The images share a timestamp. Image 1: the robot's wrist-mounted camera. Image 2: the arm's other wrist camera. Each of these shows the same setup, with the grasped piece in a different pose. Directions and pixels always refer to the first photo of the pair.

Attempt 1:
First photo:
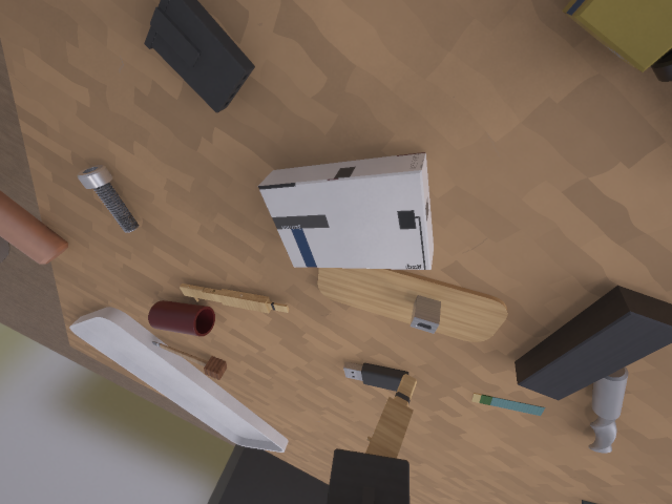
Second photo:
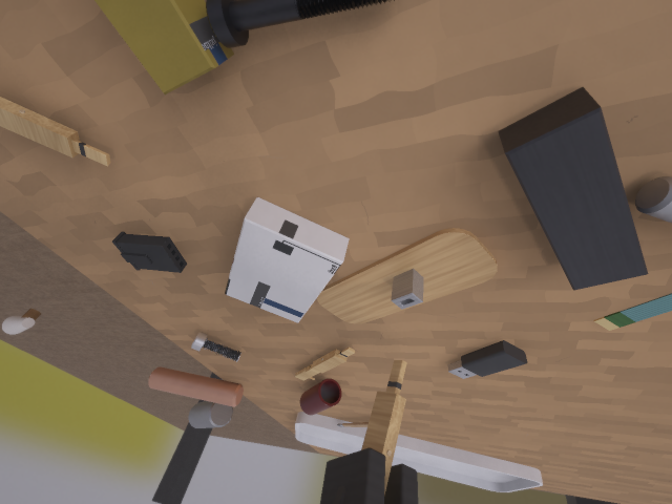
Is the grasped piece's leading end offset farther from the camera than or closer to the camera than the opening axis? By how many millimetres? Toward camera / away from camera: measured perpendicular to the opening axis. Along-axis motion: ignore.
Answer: Farther, 0.7 mm
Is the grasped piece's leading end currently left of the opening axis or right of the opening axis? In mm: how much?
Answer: Left, 2.7 mm

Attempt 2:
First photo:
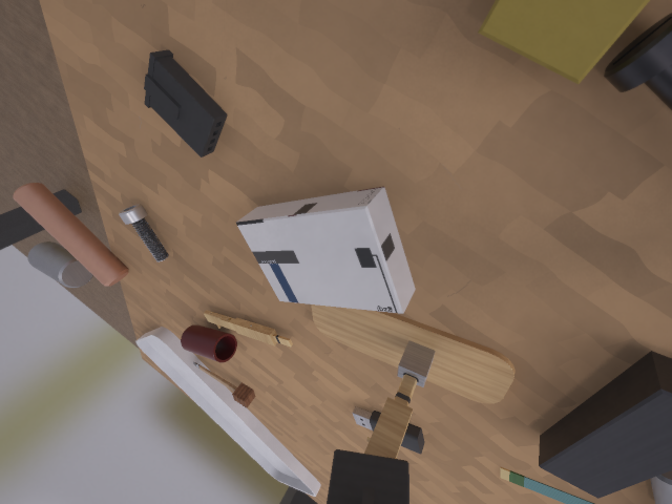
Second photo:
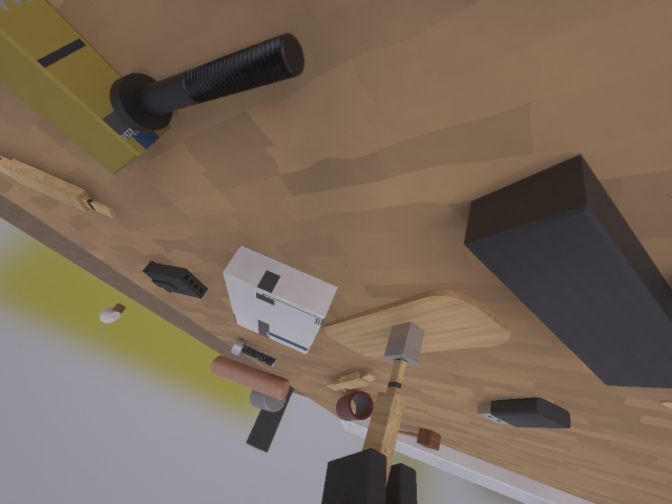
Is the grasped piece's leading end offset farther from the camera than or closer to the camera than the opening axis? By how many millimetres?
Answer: 0.0 mm
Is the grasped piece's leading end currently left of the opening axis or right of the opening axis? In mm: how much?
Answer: 0.0 mm
